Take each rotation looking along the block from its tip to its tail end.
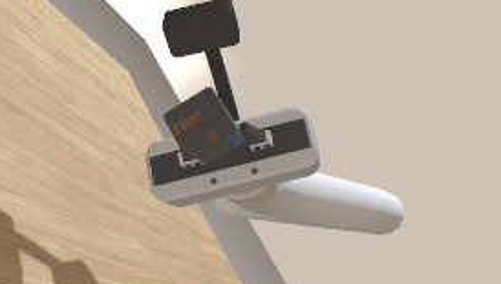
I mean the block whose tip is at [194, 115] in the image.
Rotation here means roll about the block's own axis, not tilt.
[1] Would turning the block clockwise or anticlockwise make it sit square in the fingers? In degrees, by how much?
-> 17.5° clockwise
